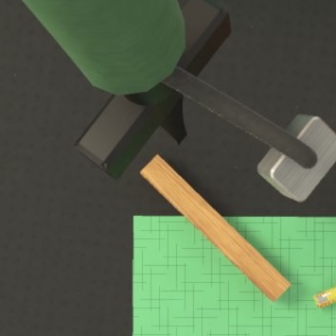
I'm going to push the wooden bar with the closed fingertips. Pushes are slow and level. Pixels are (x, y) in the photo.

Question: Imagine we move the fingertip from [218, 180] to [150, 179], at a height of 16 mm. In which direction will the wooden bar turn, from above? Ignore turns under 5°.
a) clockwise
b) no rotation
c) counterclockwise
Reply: c

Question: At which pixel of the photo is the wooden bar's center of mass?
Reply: [214, 228]

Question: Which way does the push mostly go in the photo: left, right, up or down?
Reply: left
